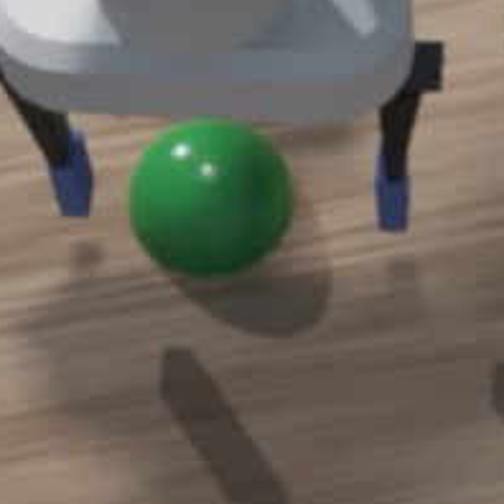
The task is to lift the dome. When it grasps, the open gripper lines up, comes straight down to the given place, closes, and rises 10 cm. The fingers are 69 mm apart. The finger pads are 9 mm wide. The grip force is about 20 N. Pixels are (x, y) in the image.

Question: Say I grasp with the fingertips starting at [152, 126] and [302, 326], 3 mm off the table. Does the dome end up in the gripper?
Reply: Yes
